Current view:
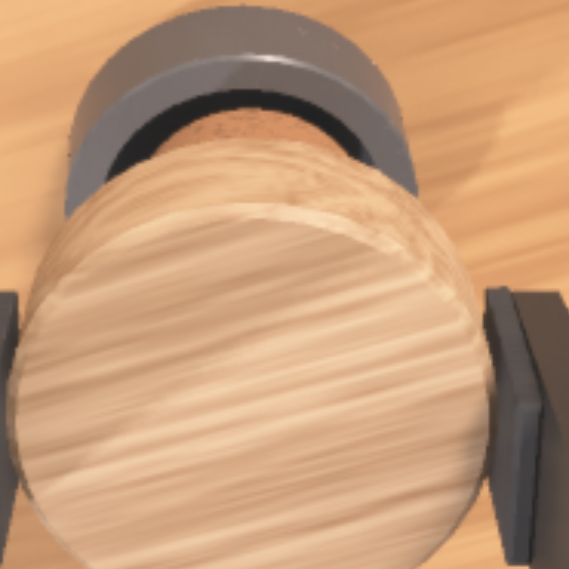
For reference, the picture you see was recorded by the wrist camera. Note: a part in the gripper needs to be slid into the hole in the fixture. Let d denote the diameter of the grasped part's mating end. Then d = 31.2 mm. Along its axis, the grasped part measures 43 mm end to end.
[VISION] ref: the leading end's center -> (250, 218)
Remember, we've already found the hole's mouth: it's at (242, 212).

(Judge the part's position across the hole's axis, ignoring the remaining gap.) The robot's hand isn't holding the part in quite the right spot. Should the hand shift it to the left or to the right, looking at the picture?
It should shift it to the left.
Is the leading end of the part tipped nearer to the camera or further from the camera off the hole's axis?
Further
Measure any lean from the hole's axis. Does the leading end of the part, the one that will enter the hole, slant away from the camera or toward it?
away
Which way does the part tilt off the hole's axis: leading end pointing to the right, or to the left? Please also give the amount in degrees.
2.0° right
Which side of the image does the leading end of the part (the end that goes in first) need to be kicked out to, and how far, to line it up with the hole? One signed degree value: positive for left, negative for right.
2.0°
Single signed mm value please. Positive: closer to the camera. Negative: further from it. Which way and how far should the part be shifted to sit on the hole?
-1
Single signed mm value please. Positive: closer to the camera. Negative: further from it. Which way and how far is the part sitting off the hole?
1
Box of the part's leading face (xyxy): [132, 109, 367, 321]
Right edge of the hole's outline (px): (382, 200)
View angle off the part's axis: 25.7°
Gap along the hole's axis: 3 mm
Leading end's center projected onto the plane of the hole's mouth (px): (248, 201)
